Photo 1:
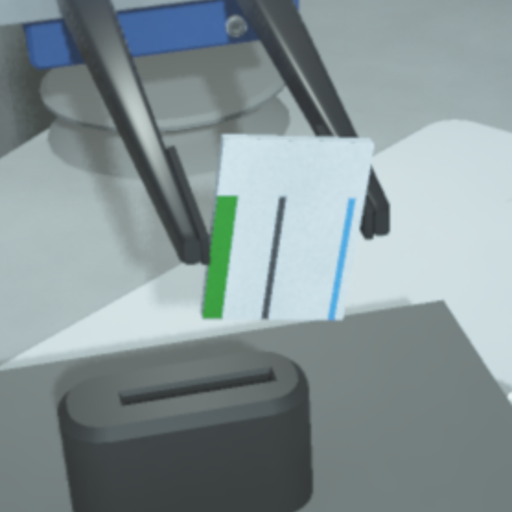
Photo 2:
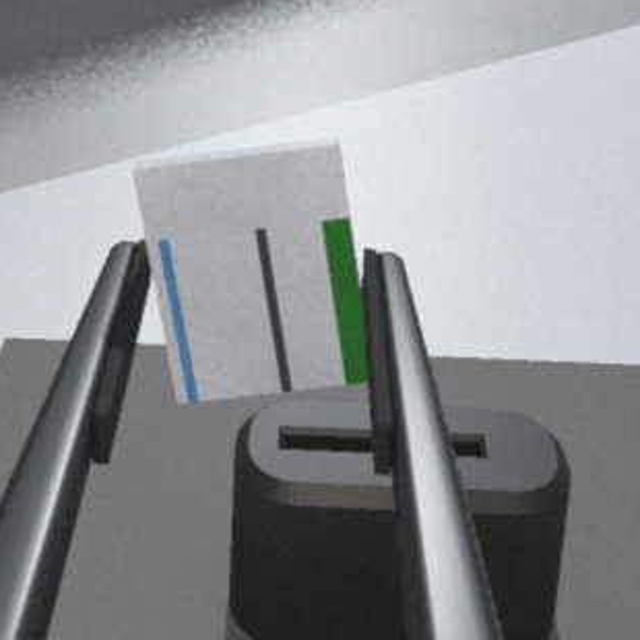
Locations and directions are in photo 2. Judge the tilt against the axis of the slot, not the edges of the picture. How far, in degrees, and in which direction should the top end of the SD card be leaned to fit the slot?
10° to the right

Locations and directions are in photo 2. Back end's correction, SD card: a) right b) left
a

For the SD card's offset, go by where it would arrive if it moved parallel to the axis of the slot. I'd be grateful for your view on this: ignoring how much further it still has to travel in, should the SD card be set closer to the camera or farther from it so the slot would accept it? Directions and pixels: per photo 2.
farther

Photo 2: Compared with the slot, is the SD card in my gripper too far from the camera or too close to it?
It's too close to the camera.

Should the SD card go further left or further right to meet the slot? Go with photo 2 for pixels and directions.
right

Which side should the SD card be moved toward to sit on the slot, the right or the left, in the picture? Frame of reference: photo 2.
right

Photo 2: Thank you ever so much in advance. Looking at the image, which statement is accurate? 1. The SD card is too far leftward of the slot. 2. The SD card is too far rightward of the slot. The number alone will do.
1
